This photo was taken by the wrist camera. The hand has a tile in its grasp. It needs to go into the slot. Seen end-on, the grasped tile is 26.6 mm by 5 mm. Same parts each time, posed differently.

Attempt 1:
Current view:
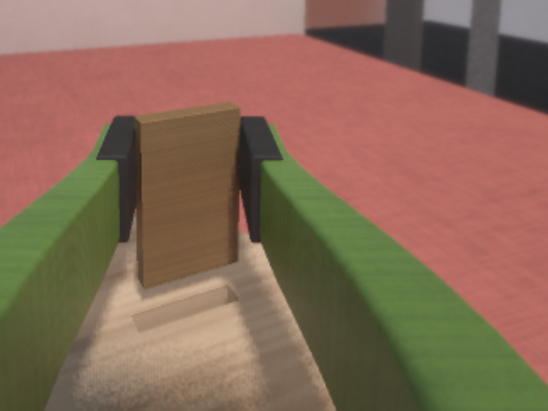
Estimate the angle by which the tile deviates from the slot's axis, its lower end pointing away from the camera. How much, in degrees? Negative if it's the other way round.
0

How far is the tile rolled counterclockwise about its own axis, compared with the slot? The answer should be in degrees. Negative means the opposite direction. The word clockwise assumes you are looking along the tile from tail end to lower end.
0

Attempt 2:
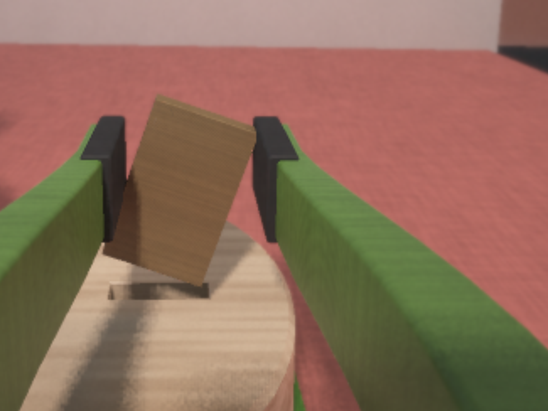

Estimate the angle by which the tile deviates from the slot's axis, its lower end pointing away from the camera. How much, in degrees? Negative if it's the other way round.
0

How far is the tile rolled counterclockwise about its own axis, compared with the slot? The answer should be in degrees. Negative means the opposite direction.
-1

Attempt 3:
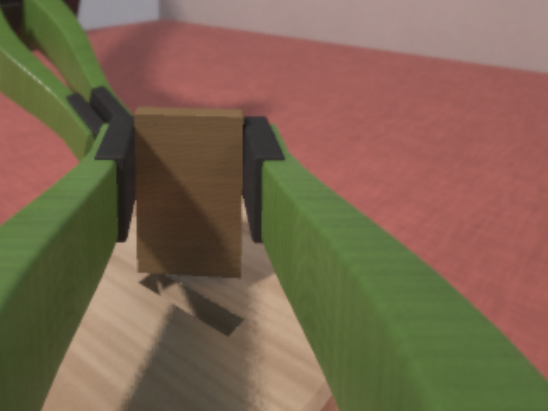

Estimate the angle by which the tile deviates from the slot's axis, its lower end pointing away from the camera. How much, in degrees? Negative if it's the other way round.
+1

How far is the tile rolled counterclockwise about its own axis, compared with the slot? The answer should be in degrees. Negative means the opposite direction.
+35

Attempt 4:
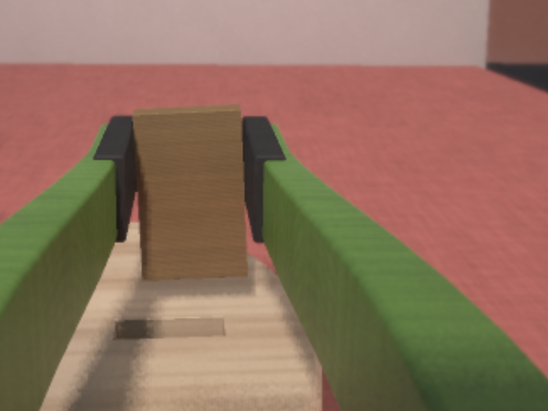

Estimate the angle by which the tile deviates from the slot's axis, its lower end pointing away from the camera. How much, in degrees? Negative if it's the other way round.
-1

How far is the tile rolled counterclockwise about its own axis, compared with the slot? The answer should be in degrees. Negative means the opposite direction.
-3

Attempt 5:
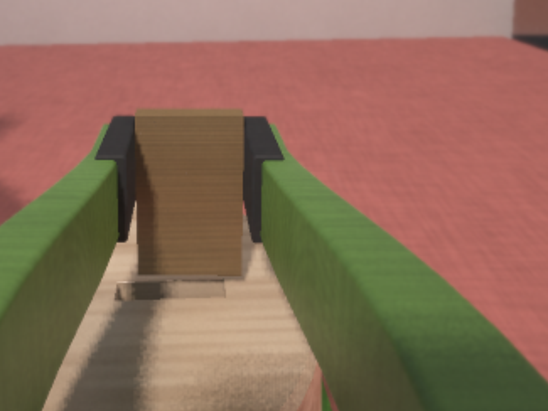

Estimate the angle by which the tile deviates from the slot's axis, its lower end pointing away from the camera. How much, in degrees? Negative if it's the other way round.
0

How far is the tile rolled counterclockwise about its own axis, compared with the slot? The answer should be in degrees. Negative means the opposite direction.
-1
